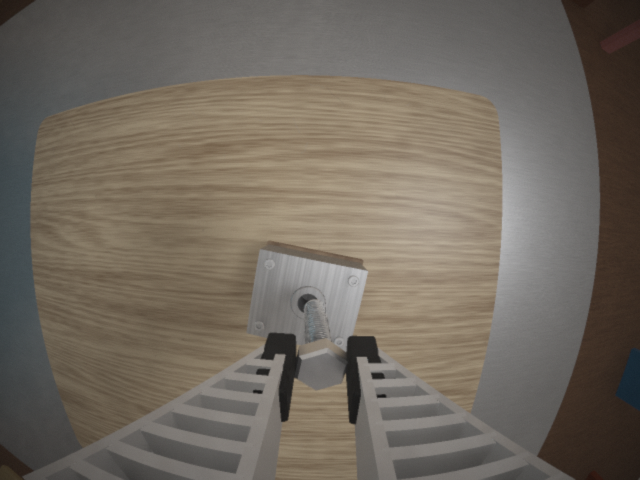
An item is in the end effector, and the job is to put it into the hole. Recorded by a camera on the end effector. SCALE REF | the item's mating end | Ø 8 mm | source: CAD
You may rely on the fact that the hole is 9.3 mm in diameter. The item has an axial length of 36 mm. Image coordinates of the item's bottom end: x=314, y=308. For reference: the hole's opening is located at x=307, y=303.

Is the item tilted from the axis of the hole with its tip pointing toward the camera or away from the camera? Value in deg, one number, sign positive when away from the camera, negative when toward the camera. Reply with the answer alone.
-9
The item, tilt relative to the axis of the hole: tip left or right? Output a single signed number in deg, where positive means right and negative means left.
-4
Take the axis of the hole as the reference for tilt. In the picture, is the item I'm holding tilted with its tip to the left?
Yes
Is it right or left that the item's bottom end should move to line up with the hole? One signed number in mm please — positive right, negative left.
-3
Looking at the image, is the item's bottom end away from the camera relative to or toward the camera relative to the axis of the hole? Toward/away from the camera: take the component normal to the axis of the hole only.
Toward
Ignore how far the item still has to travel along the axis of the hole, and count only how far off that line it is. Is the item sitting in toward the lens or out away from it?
in
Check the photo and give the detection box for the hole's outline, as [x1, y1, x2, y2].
[297, 293, 318, 313]
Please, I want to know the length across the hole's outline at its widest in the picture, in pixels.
21 px
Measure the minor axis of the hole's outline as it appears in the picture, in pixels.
20 px
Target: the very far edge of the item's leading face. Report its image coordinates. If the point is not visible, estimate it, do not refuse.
x=313, y=318
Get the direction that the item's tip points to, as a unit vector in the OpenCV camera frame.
[-0.06, -0.23, 0.97]
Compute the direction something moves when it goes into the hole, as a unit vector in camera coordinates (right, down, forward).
[0.00, -0.07, 1.00]
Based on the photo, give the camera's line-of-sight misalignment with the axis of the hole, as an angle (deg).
17 degrees
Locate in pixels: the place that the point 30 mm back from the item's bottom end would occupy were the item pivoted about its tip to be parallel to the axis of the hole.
x=313, y=343
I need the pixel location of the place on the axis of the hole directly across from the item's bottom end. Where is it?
x=305, y=321
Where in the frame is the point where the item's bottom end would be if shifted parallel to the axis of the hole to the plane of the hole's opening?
x=315, y=293
